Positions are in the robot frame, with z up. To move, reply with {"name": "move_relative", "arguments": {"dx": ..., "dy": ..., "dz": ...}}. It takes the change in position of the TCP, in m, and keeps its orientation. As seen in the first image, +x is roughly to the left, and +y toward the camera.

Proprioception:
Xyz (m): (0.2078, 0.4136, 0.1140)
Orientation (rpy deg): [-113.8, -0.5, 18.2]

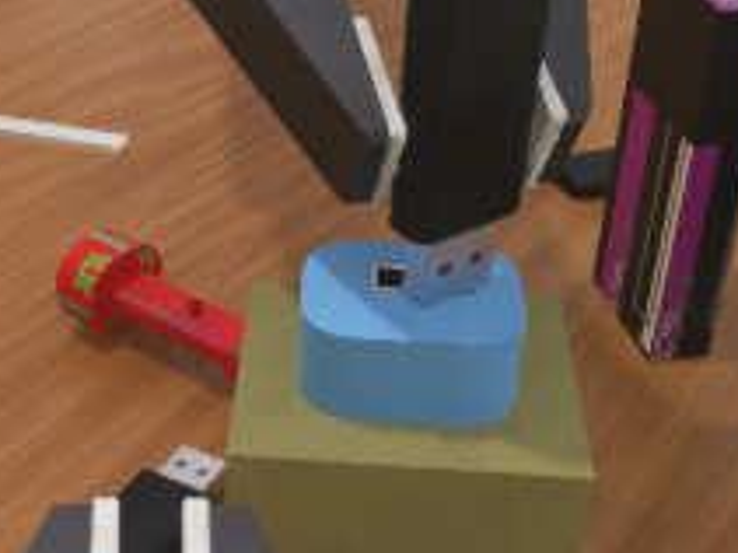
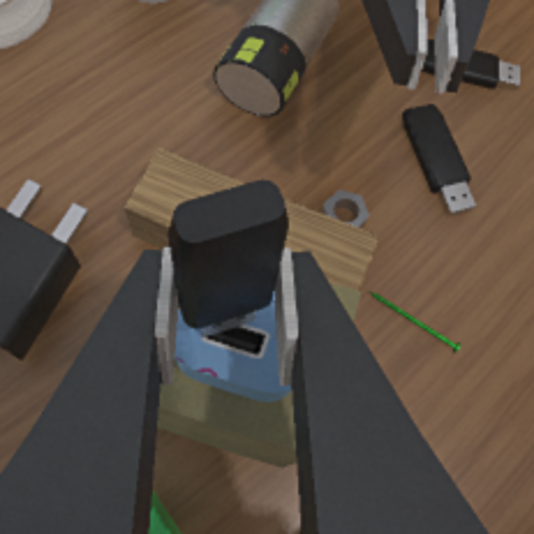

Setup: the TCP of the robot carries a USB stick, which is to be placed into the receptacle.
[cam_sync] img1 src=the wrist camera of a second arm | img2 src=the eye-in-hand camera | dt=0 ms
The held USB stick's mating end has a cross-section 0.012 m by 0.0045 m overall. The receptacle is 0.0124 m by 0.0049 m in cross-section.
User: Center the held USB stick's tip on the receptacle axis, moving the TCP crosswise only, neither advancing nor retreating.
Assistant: {"name": "move_relative", "arguments": {"dx": 0.0031, "dy": -0.0027, "dz": 0.0000}}
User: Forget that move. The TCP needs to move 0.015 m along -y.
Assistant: {"name": "move_relative", "arguments": {"dx": 0.0000, "dy": -0.0150, "dz": 0.0000}}
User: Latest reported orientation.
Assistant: [-113.8, -0.5, 18.2]
